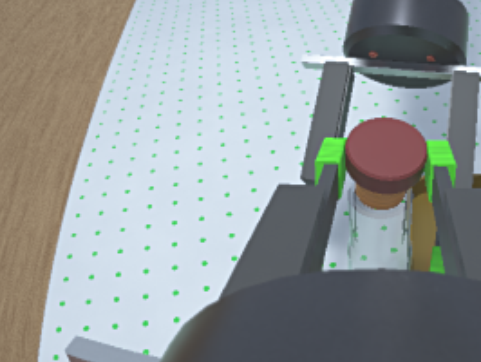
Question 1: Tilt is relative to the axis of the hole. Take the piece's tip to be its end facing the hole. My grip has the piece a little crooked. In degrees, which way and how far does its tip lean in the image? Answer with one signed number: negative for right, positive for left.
4.7°
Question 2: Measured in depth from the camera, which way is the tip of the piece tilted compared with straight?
Away from the camera
